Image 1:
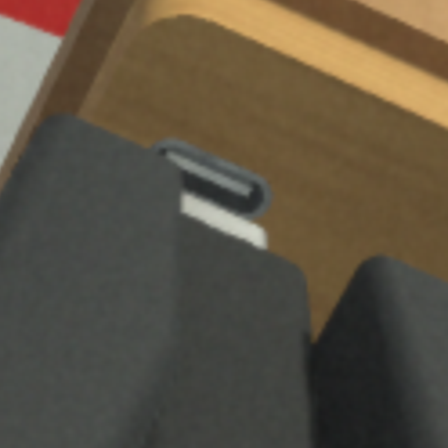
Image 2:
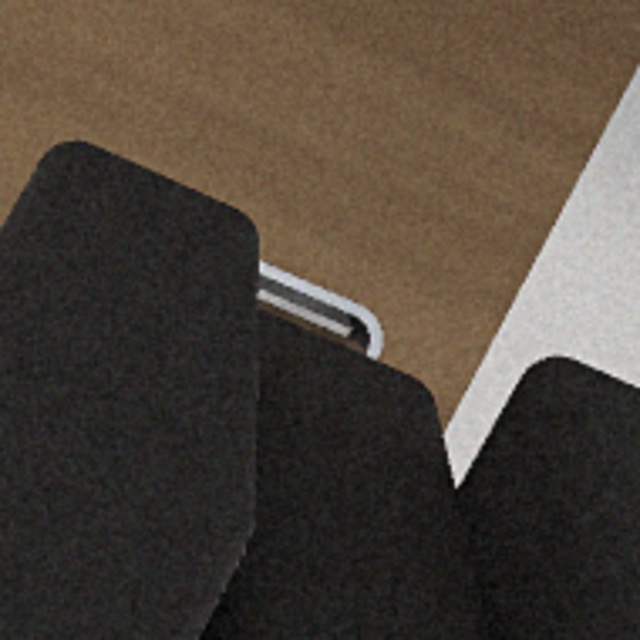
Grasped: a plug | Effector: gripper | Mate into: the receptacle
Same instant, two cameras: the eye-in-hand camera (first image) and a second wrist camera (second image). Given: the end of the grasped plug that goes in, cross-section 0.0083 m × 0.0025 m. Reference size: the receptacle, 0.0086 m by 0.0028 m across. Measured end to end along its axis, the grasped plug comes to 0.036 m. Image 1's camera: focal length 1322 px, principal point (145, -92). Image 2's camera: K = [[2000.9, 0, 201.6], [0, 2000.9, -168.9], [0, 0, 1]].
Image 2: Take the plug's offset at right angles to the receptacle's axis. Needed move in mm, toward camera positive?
-0.9 mm

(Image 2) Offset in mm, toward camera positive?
0.9 mm

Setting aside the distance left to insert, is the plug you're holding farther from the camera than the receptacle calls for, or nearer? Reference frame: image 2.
Nearer
